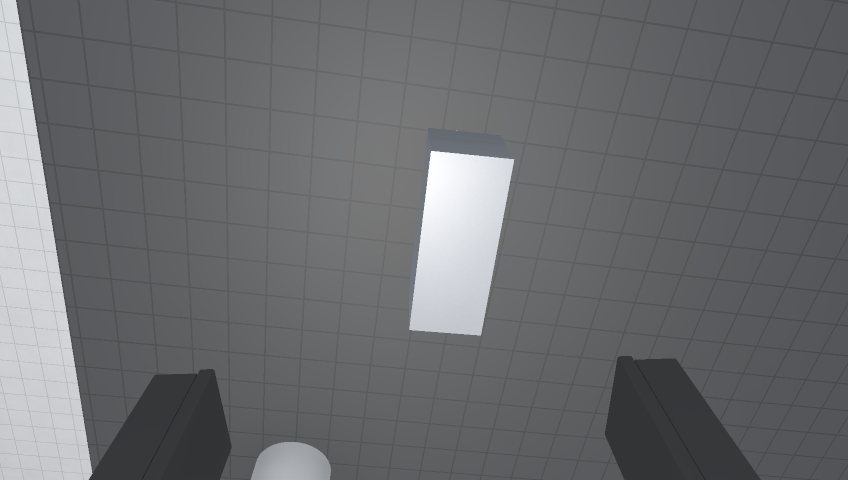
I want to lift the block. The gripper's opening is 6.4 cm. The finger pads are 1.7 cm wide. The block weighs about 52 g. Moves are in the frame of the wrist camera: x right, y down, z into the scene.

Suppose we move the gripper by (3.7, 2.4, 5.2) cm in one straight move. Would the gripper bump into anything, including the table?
No.
